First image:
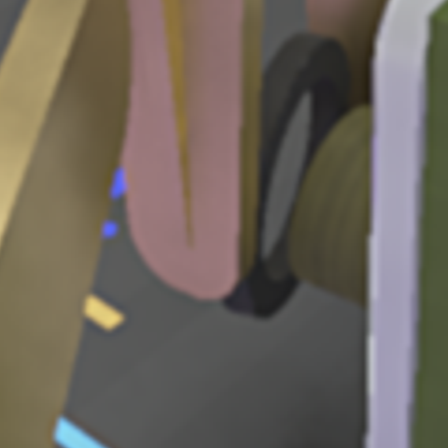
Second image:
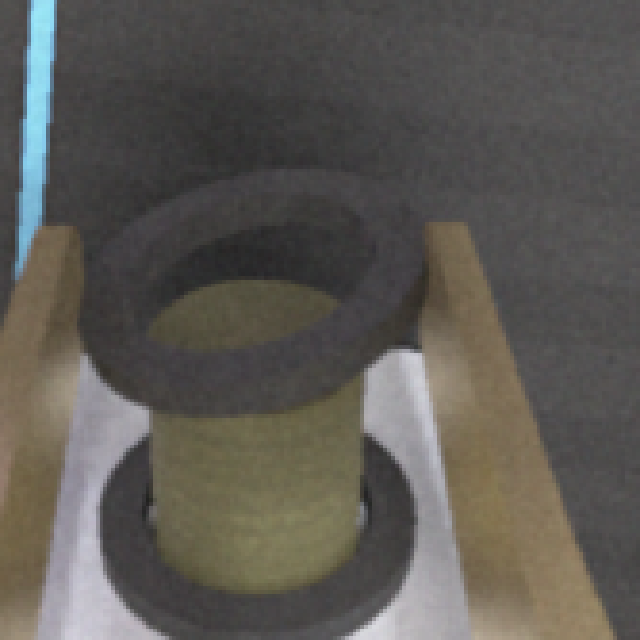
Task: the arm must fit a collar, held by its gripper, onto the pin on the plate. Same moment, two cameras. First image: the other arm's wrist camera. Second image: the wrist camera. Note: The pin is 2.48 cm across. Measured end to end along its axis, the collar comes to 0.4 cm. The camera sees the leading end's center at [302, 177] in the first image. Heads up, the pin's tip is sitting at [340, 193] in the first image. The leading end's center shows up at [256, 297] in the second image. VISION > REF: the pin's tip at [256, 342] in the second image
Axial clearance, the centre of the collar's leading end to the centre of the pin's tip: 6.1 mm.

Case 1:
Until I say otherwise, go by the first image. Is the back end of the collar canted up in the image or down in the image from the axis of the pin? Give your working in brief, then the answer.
Leading end at [302, 177]
10 mm back along its center line: [233, 161]
If it were straight, that would be at [241, 152]
The difference has a component of 10.8 px down in the image
At about 7.47 px/mm, that's 10.8 / 7.47 = 1.4 mm
Its back end leans asin(1.4 / 10) = 8° that way, so its leading end points up in the image
=> Down

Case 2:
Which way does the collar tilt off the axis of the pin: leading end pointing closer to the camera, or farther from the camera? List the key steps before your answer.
Leading end at [302, 177]
10 mm back along its center line: [233, 161]
If it were straight, that would be at [241, 152]
The difference has a component of 5.5 px closer to the camera
At about 3.35 px/mm, that's 5.5 / 3.35 = 1.6 mm
Its back end leans asin(1.6 / 10) = 9° that way, so its leading end points farther from the camera
=> Farther
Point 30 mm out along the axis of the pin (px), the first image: [159, 118]
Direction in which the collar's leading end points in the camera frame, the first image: [0.96, 0.20, -0.20]
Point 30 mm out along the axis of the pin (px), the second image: [254, 102]
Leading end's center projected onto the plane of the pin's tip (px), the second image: [256, 342]
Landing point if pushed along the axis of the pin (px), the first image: [340, 193]
